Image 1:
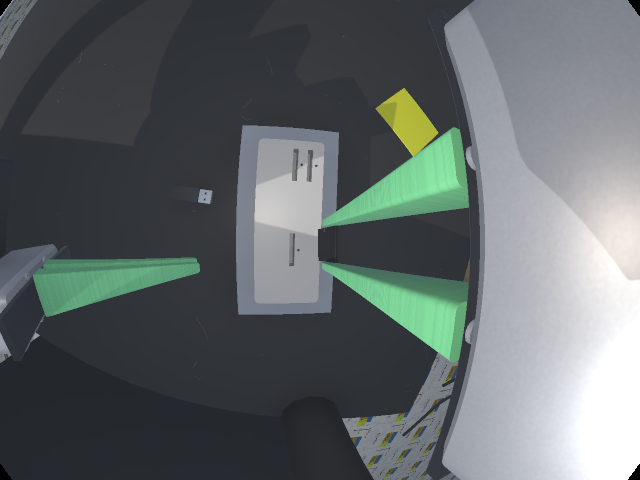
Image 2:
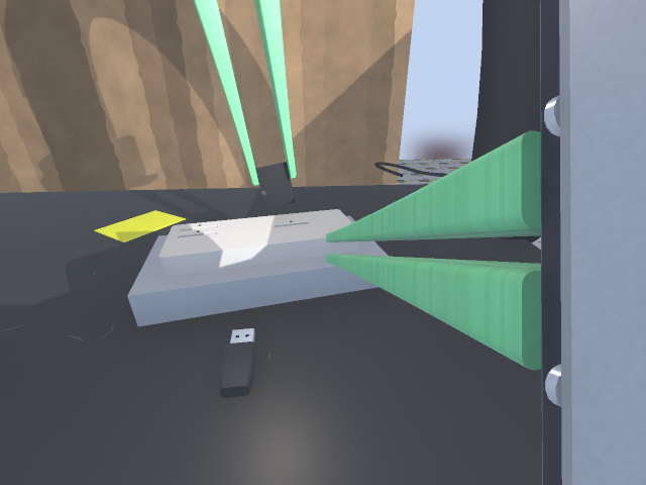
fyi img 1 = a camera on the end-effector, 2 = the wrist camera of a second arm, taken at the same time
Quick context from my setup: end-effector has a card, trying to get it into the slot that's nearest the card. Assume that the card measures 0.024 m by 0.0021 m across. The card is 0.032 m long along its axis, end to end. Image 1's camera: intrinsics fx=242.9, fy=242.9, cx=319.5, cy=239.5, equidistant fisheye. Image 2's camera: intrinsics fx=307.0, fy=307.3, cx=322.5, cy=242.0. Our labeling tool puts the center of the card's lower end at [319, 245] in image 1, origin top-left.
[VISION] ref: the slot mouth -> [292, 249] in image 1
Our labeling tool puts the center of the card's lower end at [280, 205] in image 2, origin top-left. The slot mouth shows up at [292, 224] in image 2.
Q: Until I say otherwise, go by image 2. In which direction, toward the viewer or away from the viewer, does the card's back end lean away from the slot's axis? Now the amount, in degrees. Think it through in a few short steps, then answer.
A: If it were straight, the card would be seen about 71° from end-on
It's seen about 78° from end-on
Its back end leans 78 - 71 = 7° away from the viewer, so its leading end points toward the viewer
=> 7 degrees away
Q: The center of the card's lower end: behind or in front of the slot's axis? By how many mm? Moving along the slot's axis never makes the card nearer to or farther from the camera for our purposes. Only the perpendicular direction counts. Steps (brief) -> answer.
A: Leading end at [280, 205], slot at [292, 224]
Gap along the axis ≈ 8.6 mm
Pushed straight in, it lands at [281, 215]
Its miss has a component of 9.1 px away from the viewer
Scale that way ≈ 0.48 px/mm
Offset = 9.1 / 0.48 = 19.0 mm
=> 19.0 mm behind
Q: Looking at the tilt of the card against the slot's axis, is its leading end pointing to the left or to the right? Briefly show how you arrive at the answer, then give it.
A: Leading end at [280, 205]
30 mm back along its center line: [271, 167]
If it were straight, that would be at [277, 167]
The difference has a component of 6.4 px to the left
At about 1.34 px/mm, that's 6.4 / 1.34 = 4.8 mm
Its back end leans asin(4.8 / 30) = 9° that way, so its leading end points to the right
=> right
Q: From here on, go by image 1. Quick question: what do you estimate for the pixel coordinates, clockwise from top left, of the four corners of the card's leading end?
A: [318, 229], [320, 229], [320, 260], [318, 260]
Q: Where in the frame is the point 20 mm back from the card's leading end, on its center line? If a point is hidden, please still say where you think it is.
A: [329, 244]
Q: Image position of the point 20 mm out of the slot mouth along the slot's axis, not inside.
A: [295, 254]
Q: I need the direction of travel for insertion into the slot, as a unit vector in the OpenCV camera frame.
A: [-0.22, -0.11, 0.97]
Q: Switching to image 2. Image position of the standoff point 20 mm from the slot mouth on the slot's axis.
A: [290, 198]
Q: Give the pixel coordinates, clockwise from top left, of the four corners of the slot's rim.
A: [274, 225], [308, 221], [309, 223], [275, 227]
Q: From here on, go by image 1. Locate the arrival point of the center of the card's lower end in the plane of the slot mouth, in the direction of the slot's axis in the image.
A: [317, 243]
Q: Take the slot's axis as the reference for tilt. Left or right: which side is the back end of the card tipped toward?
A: Right
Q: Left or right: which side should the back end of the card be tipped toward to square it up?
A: Left
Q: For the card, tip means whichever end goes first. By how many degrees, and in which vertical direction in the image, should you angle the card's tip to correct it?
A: 8° up
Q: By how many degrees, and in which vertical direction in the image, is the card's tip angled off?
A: 8° down
